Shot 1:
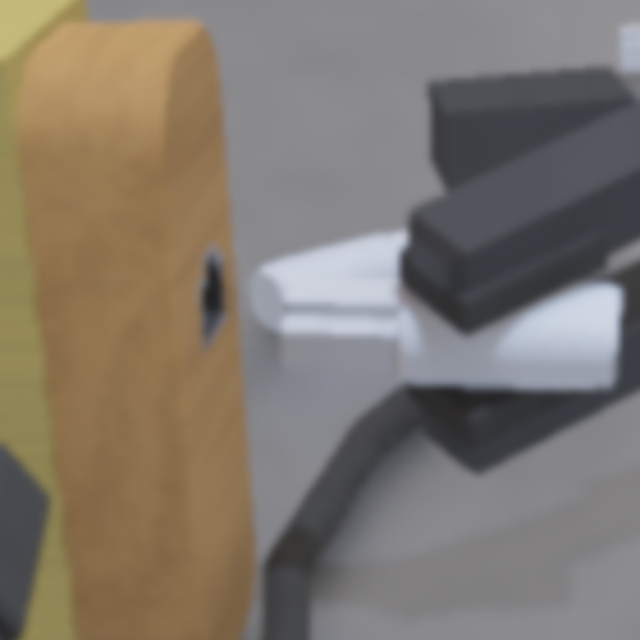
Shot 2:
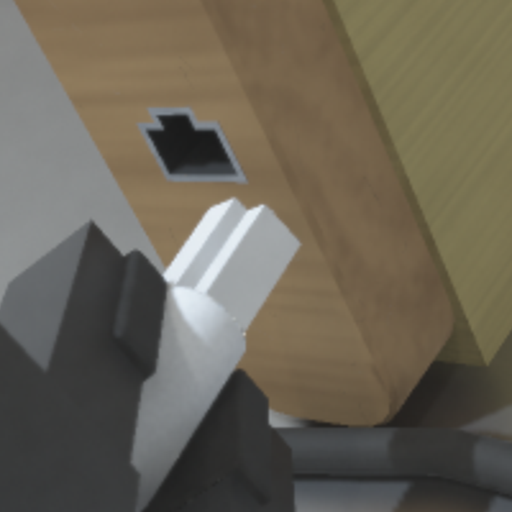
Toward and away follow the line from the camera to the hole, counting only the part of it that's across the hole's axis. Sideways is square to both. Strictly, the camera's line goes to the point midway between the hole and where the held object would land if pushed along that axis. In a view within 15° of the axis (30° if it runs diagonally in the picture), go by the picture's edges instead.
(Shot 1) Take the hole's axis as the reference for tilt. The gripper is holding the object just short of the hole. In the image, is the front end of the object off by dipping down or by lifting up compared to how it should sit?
up
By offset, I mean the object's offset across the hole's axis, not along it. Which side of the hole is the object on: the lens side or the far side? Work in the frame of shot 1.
the far side
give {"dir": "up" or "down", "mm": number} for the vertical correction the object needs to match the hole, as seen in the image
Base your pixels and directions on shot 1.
{"dir": "up", "mm": 3}
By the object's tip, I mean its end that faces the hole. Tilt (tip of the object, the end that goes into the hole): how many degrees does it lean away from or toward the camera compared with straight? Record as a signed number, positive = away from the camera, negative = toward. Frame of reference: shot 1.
-5.0°
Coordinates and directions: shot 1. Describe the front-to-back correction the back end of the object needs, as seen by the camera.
Leaning toward the camera
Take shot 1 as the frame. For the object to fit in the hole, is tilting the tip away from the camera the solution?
Yes
